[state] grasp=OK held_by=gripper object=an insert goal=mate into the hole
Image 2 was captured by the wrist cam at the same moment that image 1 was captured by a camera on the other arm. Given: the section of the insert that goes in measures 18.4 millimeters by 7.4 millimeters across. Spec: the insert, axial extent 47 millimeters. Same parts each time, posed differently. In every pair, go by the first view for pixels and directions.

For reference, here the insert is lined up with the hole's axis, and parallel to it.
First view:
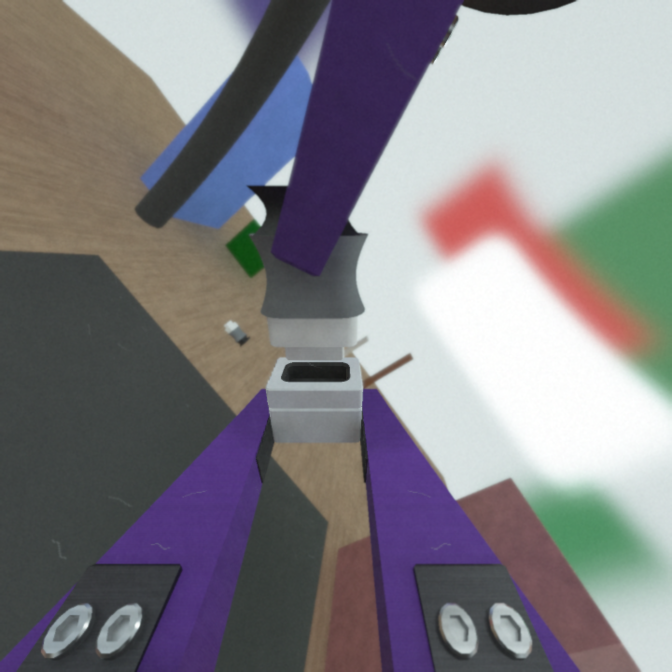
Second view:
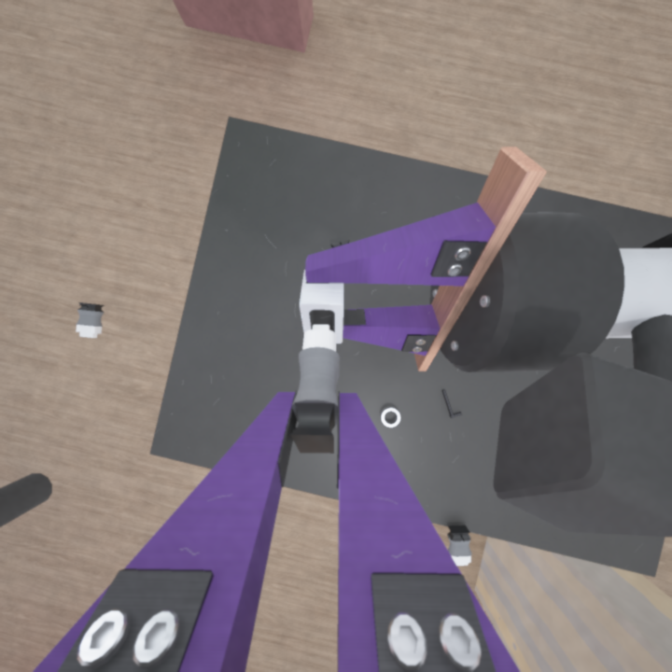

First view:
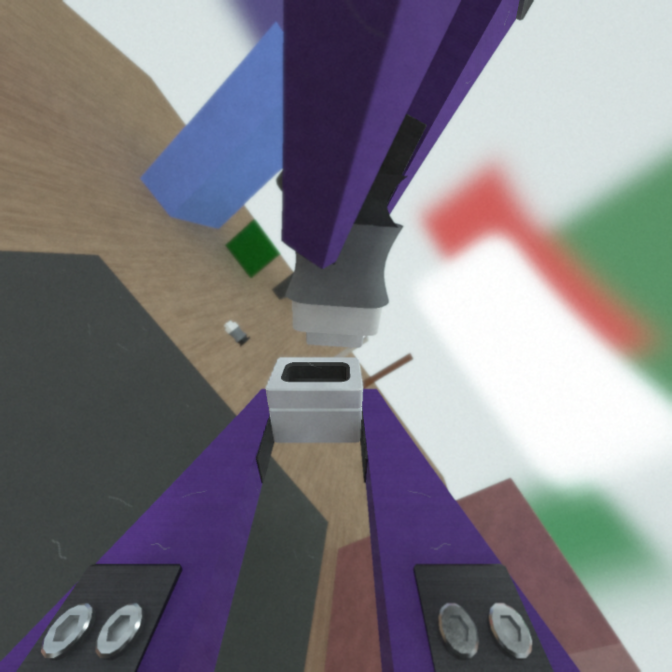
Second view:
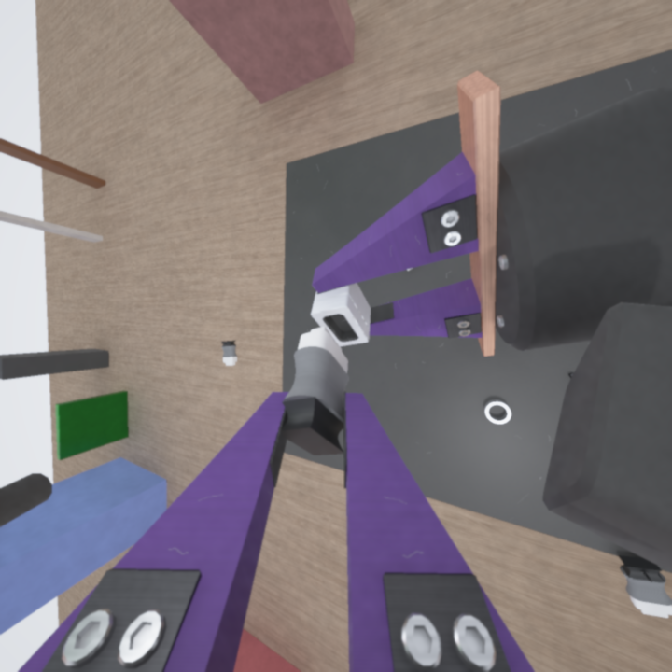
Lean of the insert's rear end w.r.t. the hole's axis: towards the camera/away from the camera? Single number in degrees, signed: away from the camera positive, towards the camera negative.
-4.9
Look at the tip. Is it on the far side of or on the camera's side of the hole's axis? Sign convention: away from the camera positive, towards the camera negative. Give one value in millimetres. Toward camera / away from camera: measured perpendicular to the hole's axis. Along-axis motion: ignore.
2.9
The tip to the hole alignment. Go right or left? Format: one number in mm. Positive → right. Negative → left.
-6.3
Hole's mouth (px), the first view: (316, 371)
